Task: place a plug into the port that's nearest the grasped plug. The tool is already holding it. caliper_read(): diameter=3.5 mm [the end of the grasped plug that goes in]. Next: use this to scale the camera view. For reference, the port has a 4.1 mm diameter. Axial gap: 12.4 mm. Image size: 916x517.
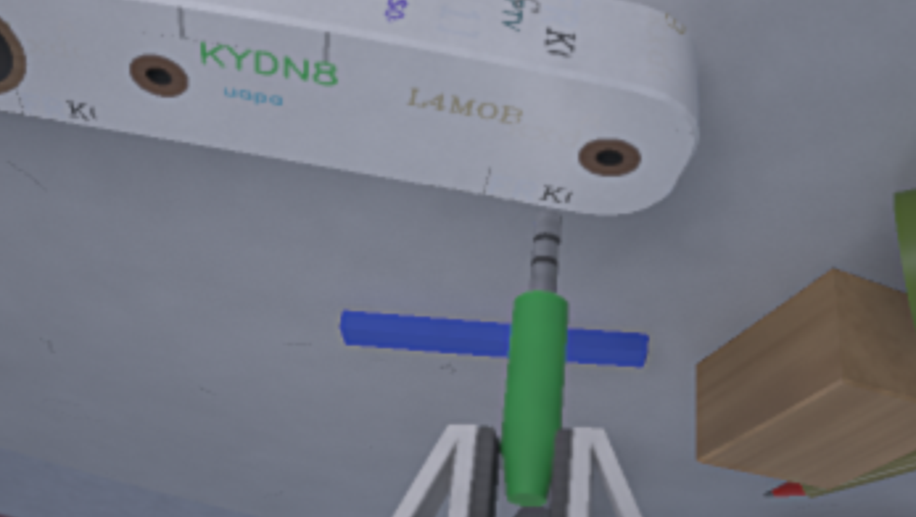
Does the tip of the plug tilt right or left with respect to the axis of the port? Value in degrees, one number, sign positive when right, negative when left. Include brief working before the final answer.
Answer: Tip at [549, 214]
30 mm back along its center line: [532, 422]
If it were straight, that would be at [532, 424]
The difference has a component of 0.7 px left
At about 8.47 px/mm, that's 0.7 / 8.47 = 0.1 mm
Its tail end leans asin(0.1 / 30) = 0° that way
=> 0
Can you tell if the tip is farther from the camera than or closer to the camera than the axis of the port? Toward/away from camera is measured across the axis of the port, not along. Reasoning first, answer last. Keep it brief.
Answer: Tip at [549, 214], port at [609, 157]
Gap along the axis ≈ 12.4 mm
Pushed straight in, it lands at [555, 140]
Its miss has a component of 13.3 px closer to the camera
Scale that way ≈ 4.34 px/mm
Offset = 13.3 / 4.34 = 3.1 mm
=> Closer
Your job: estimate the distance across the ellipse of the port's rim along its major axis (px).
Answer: 29 px
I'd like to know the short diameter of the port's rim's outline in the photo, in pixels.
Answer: 17 px
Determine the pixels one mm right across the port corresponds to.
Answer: 7.0
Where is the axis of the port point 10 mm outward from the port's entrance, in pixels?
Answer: [606, 215]
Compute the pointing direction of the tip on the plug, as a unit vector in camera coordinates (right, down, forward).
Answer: [0.01, -0.84, 0.54]
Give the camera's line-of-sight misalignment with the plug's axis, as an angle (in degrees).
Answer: 55°
